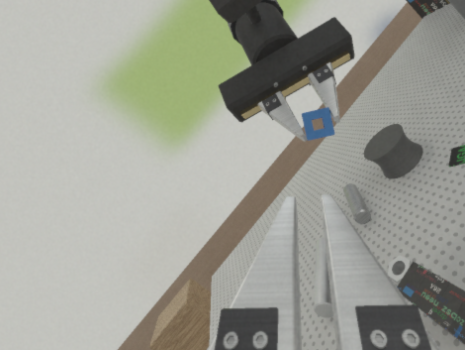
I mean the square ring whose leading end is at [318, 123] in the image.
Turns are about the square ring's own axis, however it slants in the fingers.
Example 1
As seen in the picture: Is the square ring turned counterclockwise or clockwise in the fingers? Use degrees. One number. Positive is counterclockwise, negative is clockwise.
-16.5

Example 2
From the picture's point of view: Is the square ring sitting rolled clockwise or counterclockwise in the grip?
Clockwise

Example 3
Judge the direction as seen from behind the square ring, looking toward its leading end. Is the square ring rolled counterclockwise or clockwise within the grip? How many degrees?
16.5° counterclockwise

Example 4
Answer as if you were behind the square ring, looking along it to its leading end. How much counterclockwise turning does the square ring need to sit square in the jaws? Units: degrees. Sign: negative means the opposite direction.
-16.5
